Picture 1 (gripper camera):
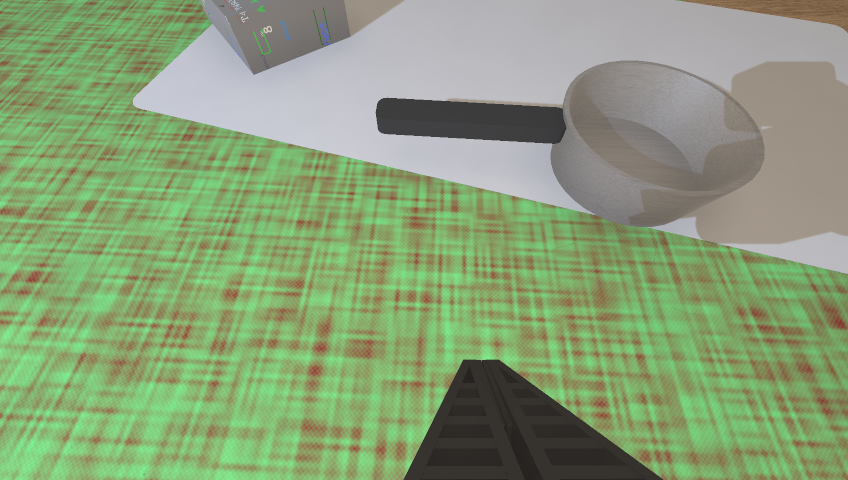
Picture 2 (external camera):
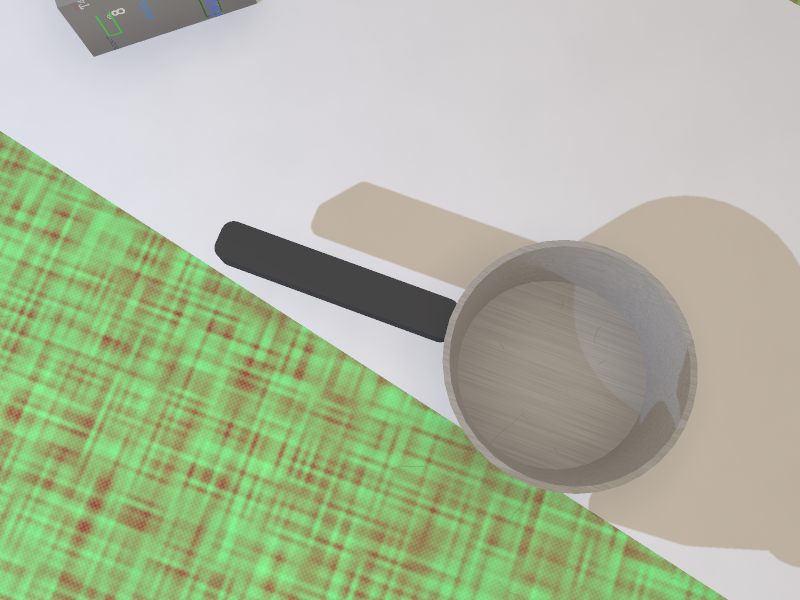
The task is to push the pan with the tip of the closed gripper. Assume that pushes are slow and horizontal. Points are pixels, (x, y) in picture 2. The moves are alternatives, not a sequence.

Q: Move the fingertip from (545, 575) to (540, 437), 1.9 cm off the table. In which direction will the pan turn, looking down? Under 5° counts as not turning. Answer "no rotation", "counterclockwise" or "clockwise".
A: no rotation

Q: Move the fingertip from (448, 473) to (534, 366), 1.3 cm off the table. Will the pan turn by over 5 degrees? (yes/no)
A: no

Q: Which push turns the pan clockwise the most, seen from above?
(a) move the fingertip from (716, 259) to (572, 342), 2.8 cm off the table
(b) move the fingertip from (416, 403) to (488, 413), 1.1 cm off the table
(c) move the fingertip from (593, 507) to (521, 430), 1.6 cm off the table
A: (c)

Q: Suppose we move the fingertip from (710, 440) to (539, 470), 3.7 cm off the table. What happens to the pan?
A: It slides, and turns clockwise by about 40° (seen from above).

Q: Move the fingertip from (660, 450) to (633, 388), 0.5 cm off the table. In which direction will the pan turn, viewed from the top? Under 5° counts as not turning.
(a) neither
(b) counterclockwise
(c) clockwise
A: b

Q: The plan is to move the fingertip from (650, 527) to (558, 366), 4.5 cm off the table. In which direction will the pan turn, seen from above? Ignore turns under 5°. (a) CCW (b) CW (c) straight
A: c
